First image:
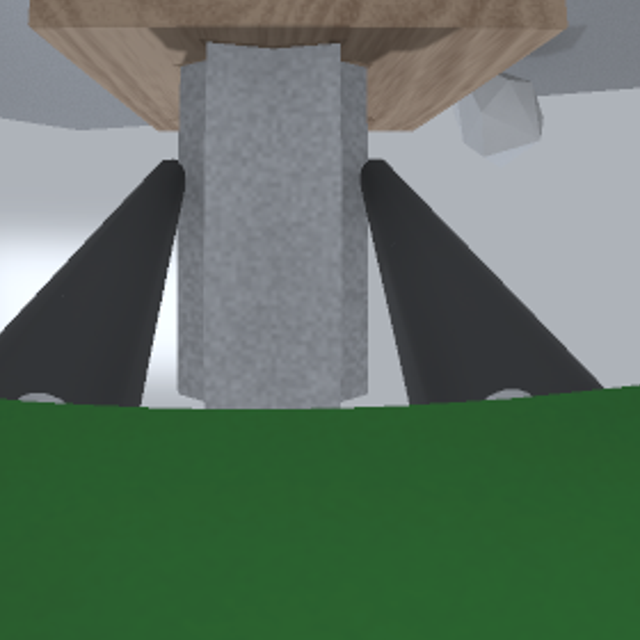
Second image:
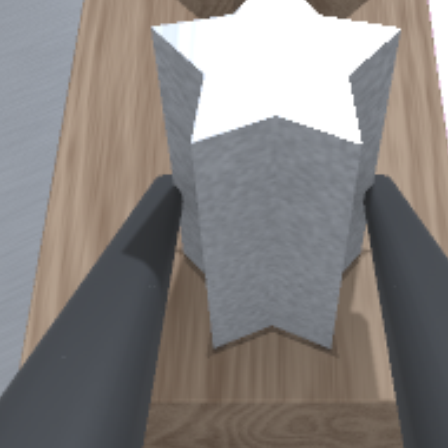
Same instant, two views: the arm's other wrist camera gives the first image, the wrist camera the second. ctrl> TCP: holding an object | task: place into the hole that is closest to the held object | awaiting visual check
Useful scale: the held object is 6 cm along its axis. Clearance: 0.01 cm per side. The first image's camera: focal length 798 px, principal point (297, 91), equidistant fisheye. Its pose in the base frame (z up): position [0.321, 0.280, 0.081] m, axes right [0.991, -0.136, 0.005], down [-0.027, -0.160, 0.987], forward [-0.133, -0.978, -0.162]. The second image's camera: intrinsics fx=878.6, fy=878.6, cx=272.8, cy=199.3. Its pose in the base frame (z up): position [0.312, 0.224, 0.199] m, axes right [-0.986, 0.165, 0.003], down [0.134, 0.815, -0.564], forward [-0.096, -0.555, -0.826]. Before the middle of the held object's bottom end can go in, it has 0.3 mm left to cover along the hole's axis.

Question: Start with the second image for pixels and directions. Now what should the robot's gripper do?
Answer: It's lined up and straight, so push it straight in.

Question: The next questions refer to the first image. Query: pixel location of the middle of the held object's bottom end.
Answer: (273, 60)

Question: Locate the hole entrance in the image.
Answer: (273, 59)

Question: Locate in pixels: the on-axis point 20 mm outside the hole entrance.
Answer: (273, 173)

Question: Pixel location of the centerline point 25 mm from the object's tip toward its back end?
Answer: (272, 203)

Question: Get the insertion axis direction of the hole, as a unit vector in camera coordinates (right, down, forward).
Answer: [-0.01, -0.99, 0.16]

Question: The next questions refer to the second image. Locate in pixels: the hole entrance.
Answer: (272, 278)

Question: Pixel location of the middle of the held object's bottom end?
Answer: (272, 277)

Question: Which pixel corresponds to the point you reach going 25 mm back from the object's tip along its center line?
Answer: (273, 204)

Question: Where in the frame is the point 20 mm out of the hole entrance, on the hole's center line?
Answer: (272, 221)

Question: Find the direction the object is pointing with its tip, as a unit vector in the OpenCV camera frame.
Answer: [-0.01, 0.56, 0.83]

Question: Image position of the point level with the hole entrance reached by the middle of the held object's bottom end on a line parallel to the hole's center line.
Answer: (272, 278)

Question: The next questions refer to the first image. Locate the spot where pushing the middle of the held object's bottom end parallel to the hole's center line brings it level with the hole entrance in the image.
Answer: (273, 59)
